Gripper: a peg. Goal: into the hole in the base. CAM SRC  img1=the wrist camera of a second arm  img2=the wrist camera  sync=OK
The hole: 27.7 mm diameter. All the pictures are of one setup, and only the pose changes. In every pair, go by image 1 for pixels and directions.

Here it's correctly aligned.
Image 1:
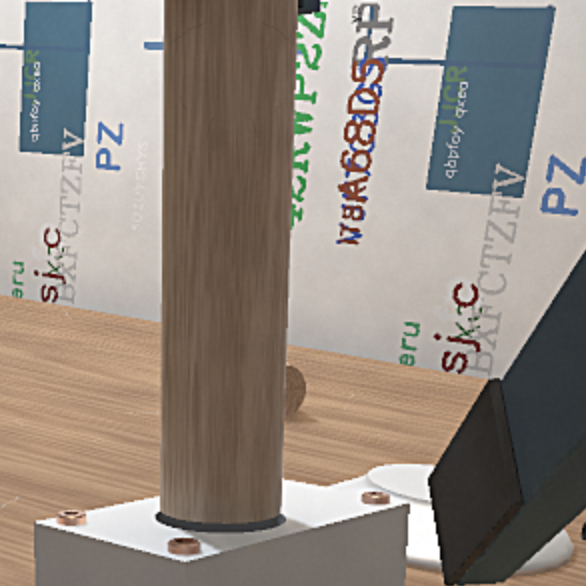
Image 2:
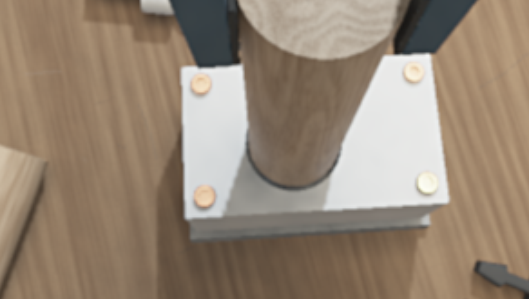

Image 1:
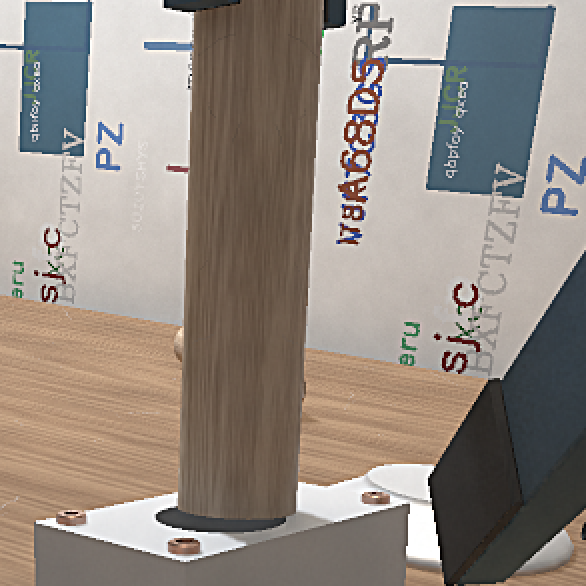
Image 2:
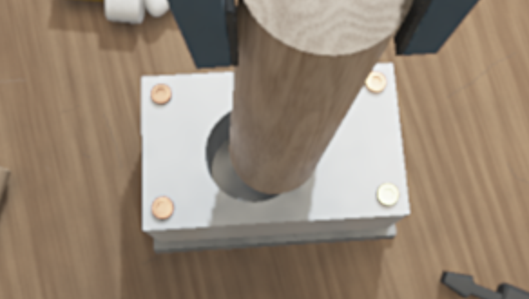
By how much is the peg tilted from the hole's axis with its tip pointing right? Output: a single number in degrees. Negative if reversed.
-1
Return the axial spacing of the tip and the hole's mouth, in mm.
0.8 mm

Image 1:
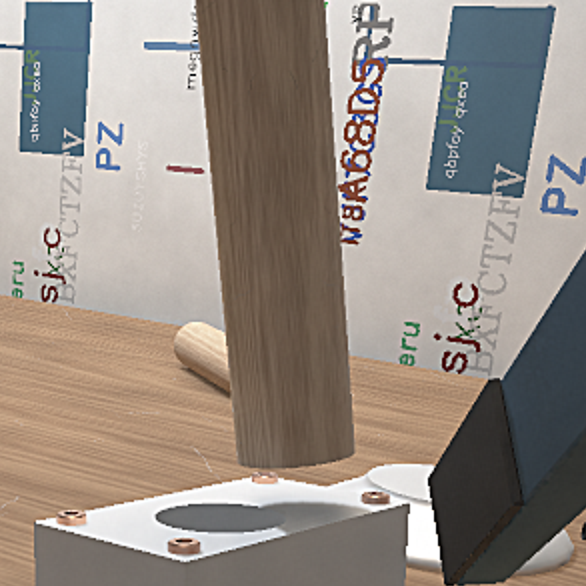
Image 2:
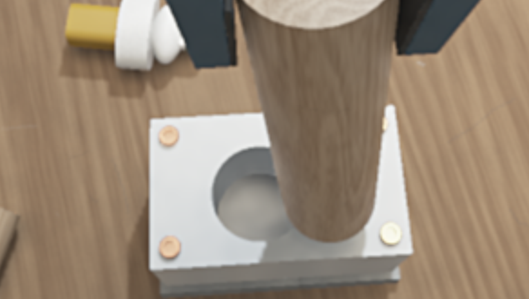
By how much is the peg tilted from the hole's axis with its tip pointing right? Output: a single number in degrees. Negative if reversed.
7
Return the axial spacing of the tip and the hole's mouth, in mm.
11.2 mm

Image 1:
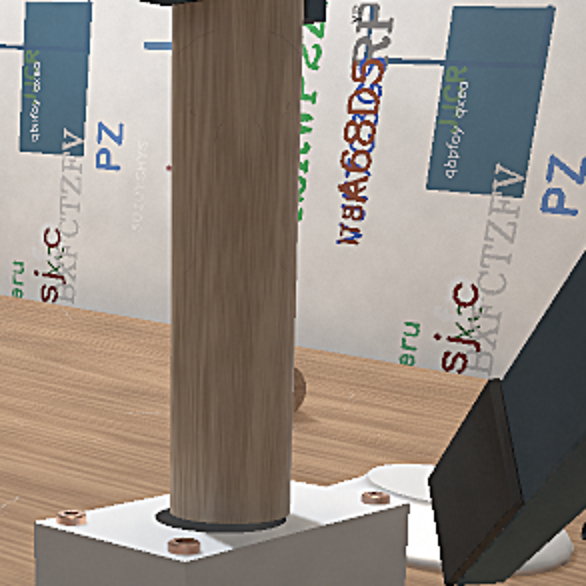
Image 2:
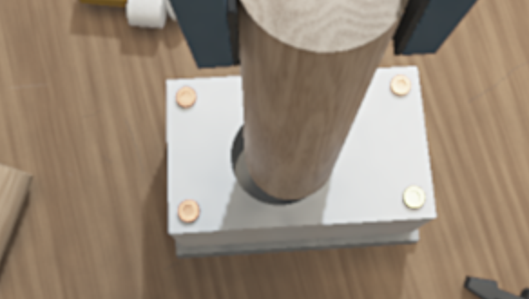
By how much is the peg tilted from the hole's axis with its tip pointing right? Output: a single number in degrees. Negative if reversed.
0
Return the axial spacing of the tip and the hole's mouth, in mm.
0.8 mm

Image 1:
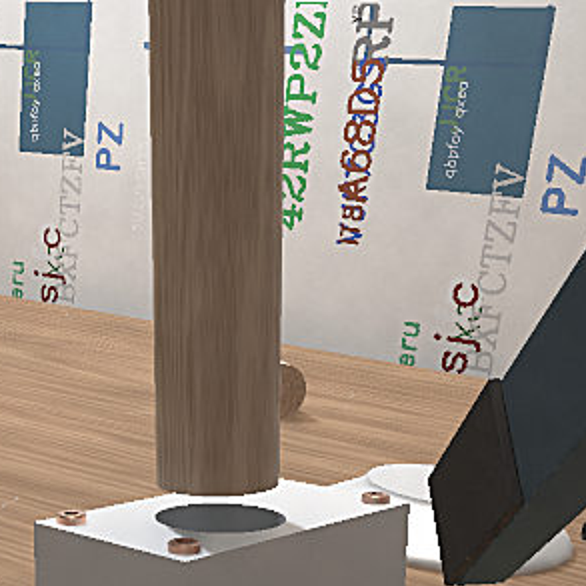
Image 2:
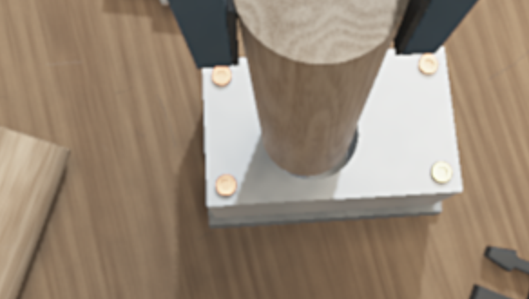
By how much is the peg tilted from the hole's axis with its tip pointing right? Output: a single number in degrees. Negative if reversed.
1
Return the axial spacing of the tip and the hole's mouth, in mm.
7.9 mm
